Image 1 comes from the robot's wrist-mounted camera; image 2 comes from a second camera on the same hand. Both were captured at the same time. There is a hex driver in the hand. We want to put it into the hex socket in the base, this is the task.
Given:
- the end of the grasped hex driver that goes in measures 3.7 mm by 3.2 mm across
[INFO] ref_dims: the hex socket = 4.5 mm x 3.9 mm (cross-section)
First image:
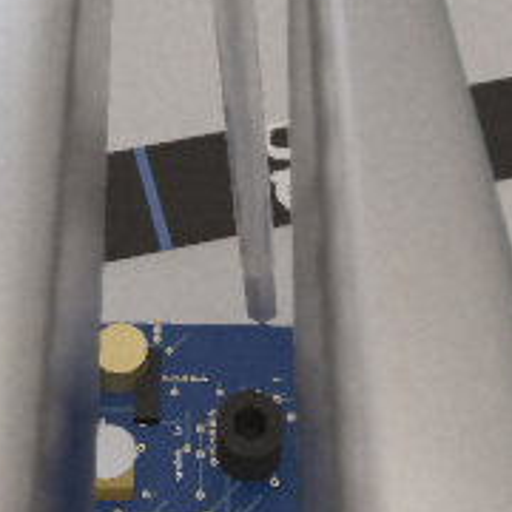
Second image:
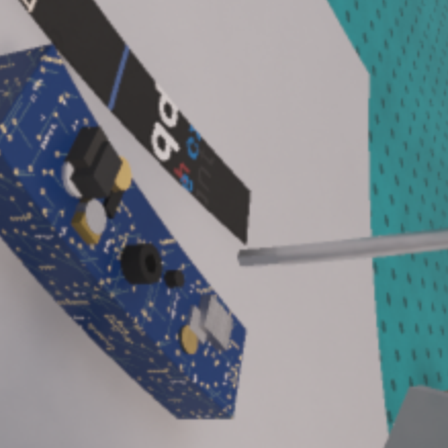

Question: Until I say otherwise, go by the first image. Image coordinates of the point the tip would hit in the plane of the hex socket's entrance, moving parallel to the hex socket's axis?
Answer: [250, 429]
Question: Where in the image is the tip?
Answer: [262, 309]
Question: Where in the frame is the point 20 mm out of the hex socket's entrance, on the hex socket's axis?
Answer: [260, 319]
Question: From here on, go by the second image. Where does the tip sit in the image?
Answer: [241, 258]
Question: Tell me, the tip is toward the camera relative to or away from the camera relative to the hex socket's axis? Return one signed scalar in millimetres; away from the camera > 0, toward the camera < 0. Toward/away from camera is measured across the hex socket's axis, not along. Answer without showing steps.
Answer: -0.6
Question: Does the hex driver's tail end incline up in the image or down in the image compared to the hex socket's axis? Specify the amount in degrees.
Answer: 1° down
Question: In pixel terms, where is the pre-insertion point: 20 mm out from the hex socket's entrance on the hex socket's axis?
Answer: [229, 256]
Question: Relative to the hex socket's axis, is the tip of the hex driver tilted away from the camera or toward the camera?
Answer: away
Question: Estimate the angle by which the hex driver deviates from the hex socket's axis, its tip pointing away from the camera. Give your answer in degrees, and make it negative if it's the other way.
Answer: 9
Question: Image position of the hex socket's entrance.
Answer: [151, 263]
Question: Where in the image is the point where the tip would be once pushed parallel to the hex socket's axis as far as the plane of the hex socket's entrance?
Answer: [150, 266]
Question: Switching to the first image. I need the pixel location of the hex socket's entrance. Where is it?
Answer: [250, 422]
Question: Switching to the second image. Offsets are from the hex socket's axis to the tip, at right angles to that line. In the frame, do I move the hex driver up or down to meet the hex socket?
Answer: up
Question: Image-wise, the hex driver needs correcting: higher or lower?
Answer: Higher
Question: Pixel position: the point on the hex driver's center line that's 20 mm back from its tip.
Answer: [325, 251]
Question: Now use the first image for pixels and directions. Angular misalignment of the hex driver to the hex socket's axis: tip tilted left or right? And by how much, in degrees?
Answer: 5° right
